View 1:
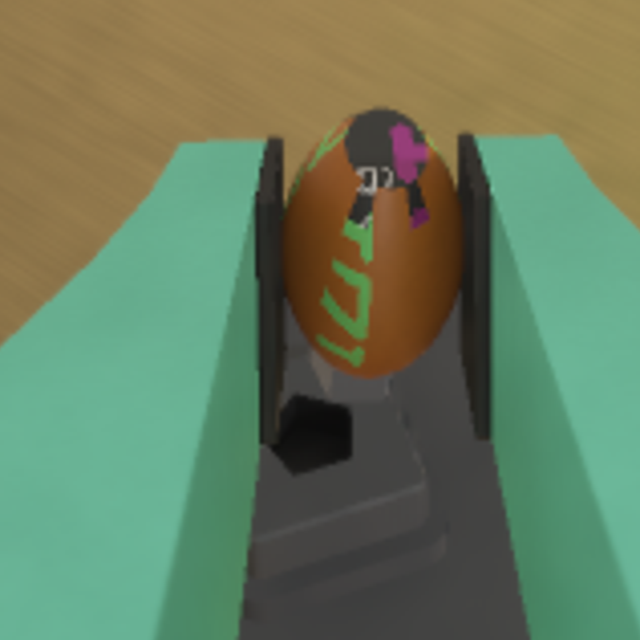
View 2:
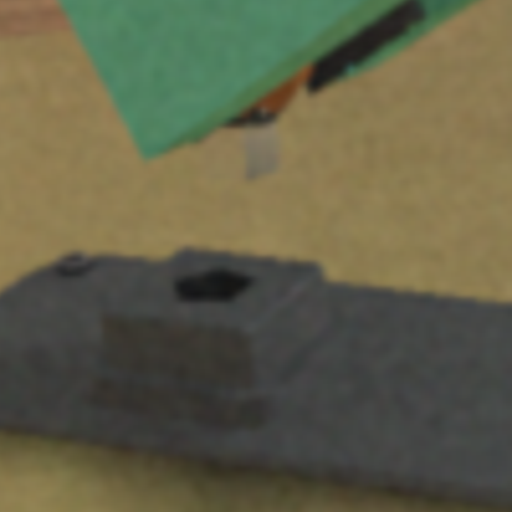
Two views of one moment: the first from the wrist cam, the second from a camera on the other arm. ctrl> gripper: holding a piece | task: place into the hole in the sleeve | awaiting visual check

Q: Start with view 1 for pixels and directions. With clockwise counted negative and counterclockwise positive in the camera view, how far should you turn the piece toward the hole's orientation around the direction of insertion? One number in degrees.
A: +15°
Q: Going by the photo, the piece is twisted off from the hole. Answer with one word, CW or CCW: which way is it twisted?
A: CW
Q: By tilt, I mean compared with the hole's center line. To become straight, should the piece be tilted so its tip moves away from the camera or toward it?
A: It should be tilted so its tip moves away from the camera.
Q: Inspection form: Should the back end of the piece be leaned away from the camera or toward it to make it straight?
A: The back end should be leaned 2° toward the camera.
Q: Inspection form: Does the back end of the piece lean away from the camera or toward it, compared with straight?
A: The back end leans 2° away from the camera.
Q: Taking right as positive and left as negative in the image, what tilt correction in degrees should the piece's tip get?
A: 6°
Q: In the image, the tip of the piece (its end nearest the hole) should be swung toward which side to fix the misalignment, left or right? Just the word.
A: right
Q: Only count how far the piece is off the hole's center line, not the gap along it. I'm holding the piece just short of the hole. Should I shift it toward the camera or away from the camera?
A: I should shift it away from the camera.
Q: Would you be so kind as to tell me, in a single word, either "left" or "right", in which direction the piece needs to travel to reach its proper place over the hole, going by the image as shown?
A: left
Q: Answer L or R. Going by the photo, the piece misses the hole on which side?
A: R
